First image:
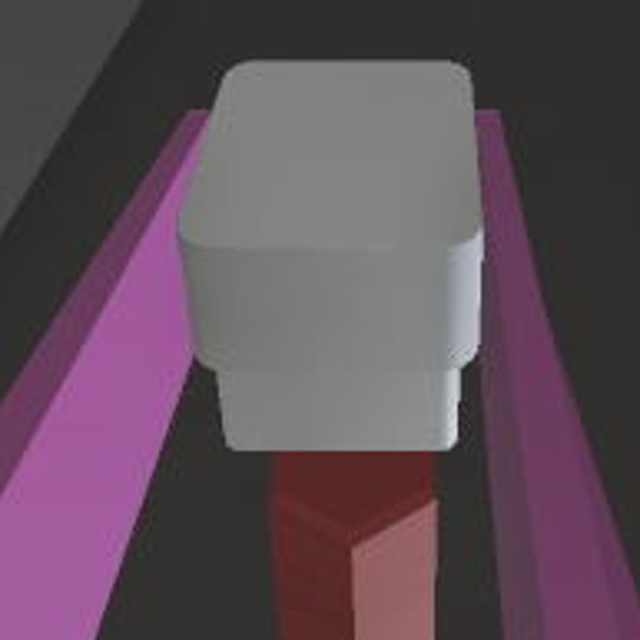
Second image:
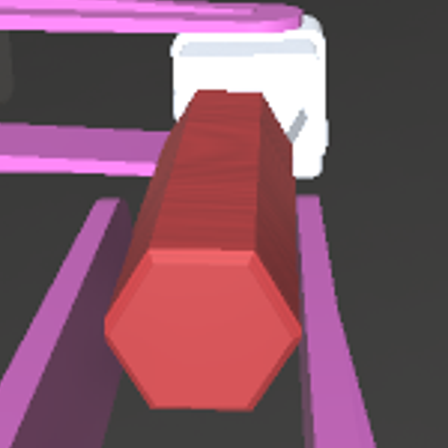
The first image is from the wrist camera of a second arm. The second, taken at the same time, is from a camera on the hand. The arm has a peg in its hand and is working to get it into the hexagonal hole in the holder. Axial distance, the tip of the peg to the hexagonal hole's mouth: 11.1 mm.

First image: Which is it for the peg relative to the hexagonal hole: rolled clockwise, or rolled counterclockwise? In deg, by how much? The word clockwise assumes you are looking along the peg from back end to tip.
clockwise, 2 degrees

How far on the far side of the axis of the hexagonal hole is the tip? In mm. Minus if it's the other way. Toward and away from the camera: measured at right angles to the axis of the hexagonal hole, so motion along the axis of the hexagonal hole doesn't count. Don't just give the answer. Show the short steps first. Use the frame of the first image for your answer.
The first image: tip at [353, 452], hexagonal hole at [349, 348]
The second image: tip at [228, 141], hexagonal hole at [248, 119]
Let g be the gap along the axis, d the offset away from the first image's camera, and s the offset to the right in the first image
s ≈ 0.0 mm
In the first image it looks 9.4 mm out along the axis: 0.68 g - 0.74 d = 9.4
In the second image it looks -2.5 mm across the axis (right is positive): 1.0 d = -2.5
Solving: g = 11.1 mm, d = -2.5 mm
Answer: -2.5

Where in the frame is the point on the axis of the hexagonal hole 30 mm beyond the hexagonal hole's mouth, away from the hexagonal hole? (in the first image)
[358, 549]

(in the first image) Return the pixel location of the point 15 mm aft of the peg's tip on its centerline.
[356, 549]

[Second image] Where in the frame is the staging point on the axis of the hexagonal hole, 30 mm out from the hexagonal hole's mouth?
[242, 194]

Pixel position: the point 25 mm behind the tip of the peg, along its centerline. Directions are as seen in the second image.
[218, 215]

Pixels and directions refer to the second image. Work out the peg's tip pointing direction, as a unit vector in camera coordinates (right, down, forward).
[0.00, -0.25, 0.97]

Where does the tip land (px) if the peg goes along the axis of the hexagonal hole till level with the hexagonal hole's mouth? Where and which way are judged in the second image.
[232, 117]

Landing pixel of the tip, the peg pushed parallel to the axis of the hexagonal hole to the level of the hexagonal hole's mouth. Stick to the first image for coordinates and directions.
[350, 370]

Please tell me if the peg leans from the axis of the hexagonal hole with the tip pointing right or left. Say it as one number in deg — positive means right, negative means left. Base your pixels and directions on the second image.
0
